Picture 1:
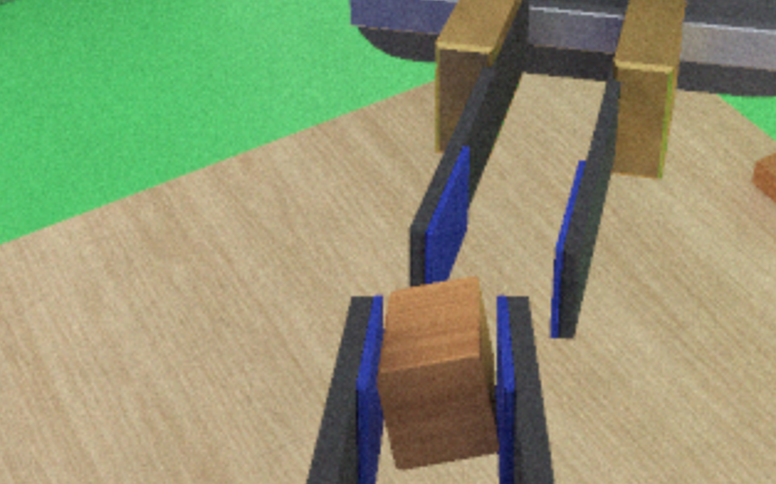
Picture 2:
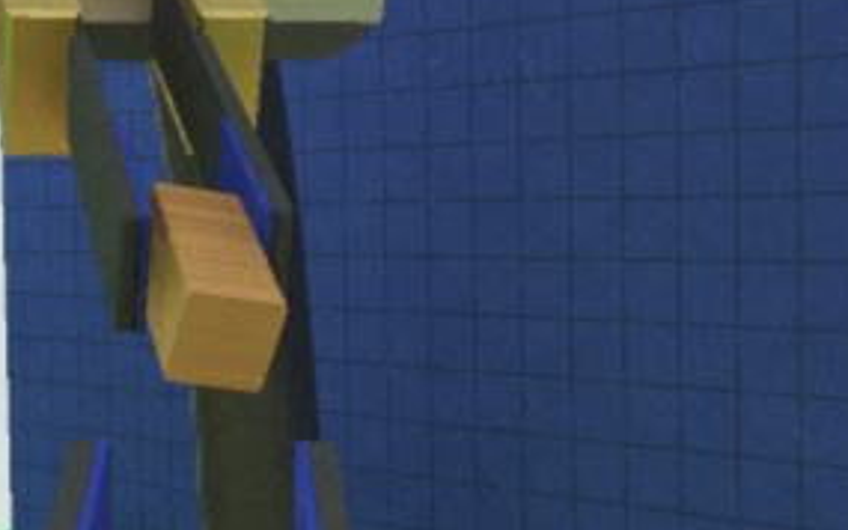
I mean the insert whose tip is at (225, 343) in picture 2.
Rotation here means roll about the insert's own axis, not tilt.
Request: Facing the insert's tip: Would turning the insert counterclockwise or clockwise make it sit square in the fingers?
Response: Counterclockwise
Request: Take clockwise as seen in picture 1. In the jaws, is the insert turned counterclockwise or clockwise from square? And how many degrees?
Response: 11° counterclockwise
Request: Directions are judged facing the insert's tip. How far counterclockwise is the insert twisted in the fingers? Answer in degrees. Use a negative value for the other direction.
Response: -11
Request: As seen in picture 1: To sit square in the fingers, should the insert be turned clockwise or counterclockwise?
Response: Clockwise
